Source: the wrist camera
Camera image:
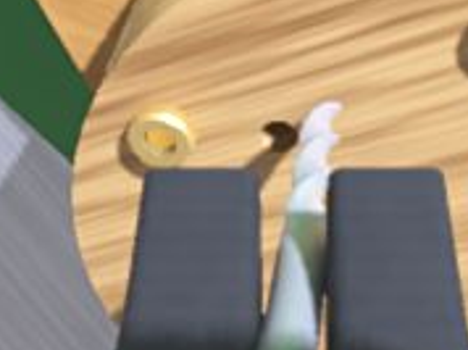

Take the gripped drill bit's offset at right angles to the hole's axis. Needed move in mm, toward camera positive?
-5.8 mm

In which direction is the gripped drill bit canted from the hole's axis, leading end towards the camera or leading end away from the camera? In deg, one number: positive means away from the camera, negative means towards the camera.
16

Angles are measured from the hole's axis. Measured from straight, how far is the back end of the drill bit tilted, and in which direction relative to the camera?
16°, toward the camera
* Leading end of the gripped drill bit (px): (323, 111)
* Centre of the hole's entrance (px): (279, 136)
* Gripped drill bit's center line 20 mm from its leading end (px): (312, 187)
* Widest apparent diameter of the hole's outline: 39 px
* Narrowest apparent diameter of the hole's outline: 31 px
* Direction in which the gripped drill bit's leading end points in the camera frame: [0.08, -0.37, 0.93]
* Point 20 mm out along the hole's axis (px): (252, 267)
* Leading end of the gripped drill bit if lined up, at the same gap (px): (275, 151)
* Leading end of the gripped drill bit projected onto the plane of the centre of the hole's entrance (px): (325, 97)
